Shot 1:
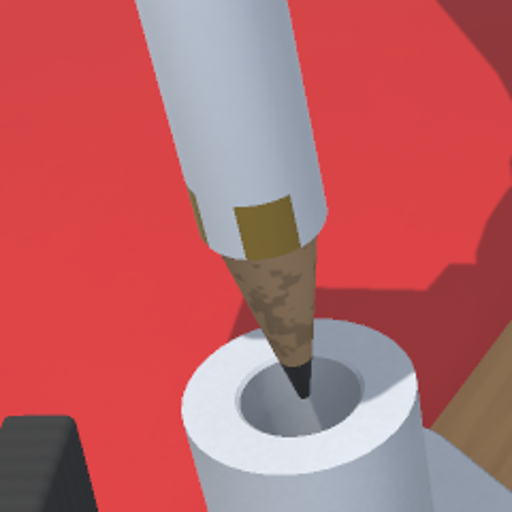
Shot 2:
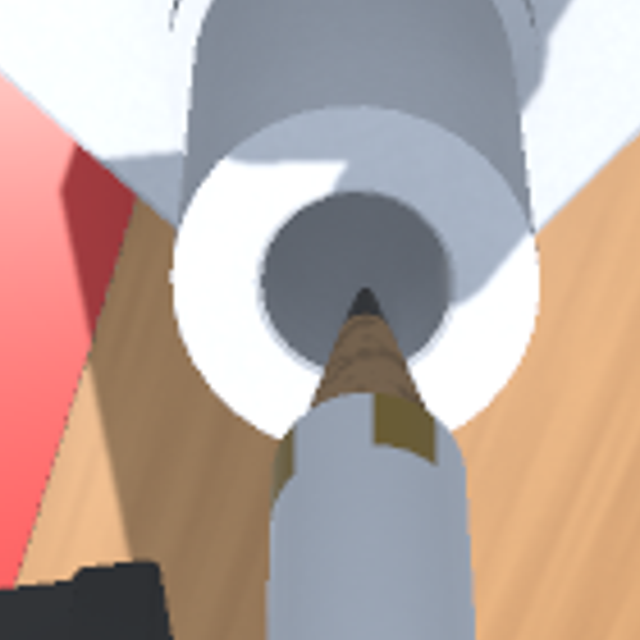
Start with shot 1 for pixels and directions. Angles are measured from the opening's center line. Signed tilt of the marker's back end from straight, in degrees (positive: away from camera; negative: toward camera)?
-4°
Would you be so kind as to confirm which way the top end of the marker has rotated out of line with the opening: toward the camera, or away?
Toward
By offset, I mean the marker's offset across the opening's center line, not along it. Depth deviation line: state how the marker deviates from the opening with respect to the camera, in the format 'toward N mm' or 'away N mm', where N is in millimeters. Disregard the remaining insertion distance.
toward 0.7 mm
